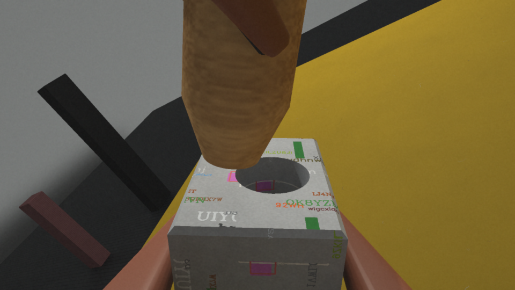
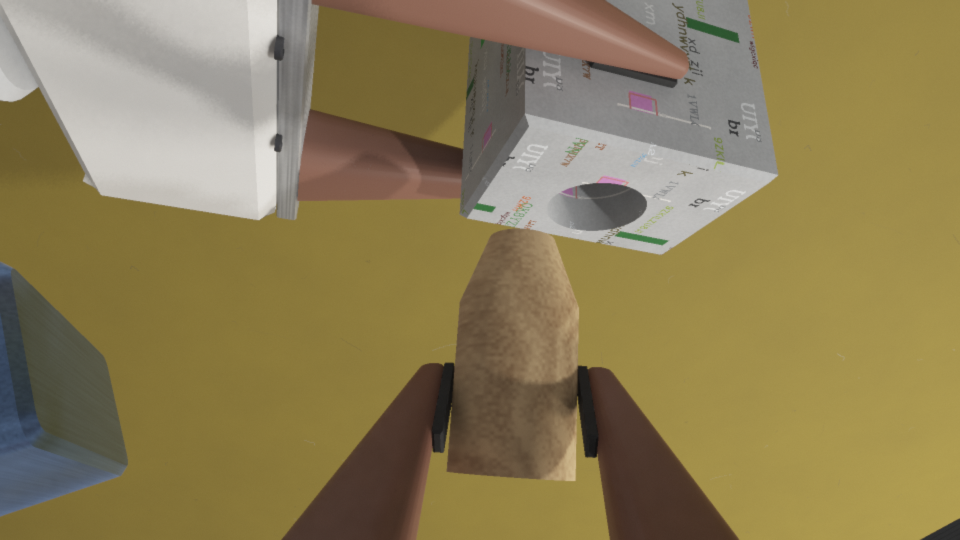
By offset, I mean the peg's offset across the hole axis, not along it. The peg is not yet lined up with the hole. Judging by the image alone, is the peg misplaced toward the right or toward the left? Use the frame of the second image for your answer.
Toward the left
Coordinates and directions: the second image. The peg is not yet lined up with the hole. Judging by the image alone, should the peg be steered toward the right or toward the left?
Toward the right
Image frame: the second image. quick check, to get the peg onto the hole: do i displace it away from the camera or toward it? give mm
away from the camera, 20.2 mm
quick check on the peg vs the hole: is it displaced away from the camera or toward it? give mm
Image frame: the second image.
toward the camera, 20.2 mm
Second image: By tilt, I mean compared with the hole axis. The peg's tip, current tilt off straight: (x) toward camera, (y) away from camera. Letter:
x
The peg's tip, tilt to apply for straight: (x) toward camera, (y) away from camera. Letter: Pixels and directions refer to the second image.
y
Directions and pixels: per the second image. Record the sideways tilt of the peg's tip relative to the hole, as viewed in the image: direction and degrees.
Right, 2°
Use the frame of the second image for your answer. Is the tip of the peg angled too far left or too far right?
Too far right
